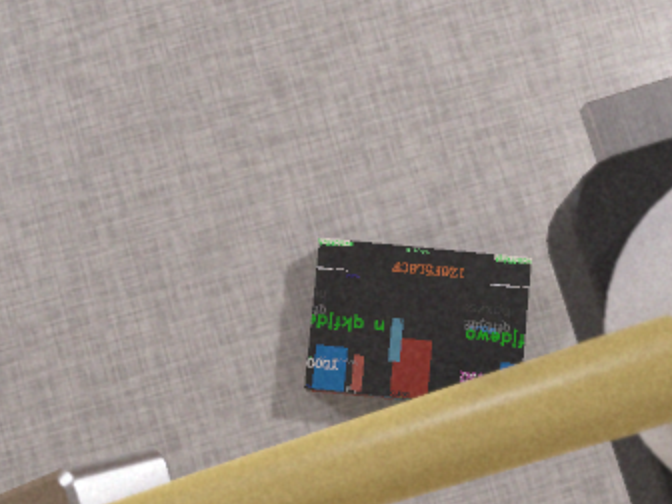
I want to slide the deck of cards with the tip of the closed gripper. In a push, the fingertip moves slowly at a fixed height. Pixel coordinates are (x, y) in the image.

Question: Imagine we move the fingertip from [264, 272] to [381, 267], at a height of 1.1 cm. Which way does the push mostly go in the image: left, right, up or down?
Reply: right

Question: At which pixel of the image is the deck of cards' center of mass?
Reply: [417, 325]

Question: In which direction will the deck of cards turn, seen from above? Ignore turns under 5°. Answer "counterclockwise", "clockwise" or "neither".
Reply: clockwise
